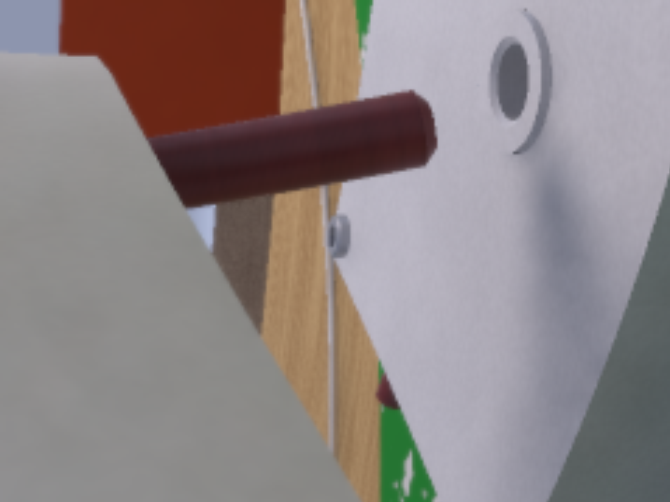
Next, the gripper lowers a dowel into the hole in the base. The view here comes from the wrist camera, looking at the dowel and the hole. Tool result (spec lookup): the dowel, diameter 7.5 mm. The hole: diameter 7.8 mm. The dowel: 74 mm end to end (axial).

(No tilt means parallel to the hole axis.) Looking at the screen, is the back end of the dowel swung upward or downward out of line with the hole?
downward
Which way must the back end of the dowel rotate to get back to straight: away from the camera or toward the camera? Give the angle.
Toward the camera, 12.3°
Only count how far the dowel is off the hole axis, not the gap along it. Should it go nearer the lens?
No
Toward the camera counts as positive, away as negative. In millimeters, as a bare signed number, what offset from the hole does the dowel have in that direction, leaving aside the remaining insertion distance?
2
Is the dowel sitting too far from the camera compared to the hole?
No
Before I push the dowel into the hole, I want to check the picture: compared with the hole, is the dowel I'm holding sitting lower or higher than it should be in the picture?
lower
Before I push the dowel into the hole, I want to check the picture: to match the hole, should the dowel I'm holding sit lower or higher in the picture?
higher
